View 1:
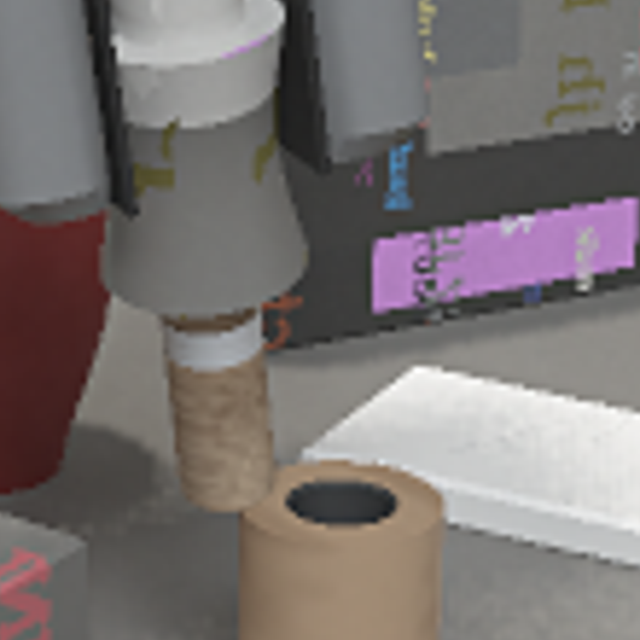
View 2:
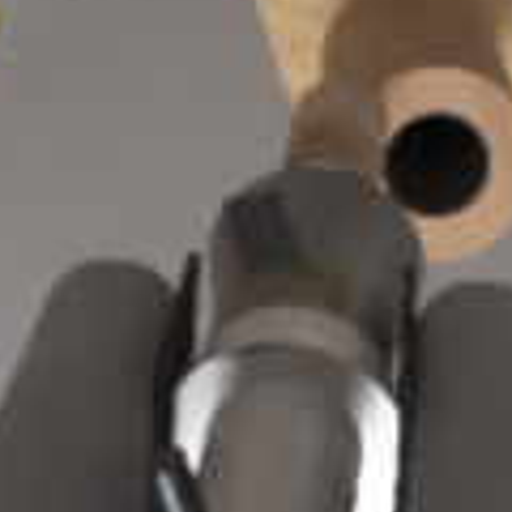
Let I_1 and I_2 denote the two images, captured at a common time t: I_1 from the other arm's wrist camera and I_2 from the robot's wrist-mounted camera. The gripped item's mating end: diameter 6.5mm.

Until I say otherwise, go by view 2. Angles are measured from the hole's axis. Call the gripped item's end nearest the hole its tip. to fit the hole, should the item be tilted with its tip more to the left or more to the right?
left
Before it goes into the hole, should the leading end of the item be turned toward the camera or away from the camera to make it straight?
away
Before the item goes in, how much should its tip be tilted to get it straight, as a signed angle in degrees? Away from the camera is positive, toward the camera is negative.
+6°
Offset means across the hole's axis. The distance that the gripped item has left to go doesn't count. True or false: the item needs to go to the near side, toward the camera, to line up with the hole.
False
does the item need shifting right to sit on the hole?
yes
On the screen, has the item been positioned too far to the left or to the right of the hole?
It has been positioned too far to the left.
